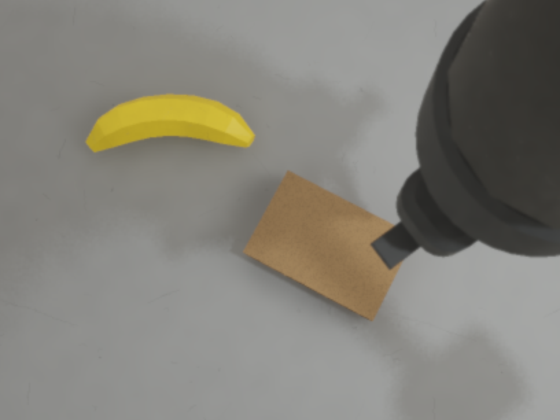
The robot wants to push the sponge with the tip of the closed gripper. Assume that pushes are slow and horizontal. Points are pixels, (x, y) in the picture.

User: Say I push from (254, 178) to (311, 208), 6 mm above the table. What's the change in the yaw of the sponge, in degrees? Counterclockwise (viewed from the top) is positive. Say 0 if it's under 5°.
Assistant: -15
